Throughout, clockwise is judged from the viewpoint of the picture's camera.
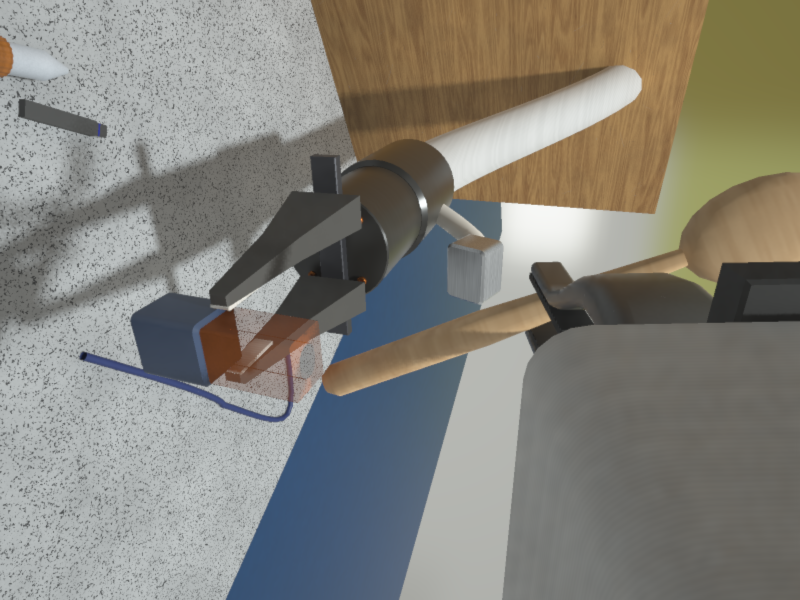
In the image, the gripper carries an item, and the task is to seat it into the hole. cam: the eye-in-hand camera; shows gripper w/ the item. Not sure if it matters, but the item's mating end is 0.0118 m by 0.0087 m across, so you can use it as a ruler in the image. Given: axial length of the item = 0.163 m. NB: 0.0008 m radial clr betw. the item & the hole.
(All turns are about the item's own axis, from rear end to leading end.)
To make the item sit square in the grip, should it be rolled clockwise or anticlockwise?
anticlockwise
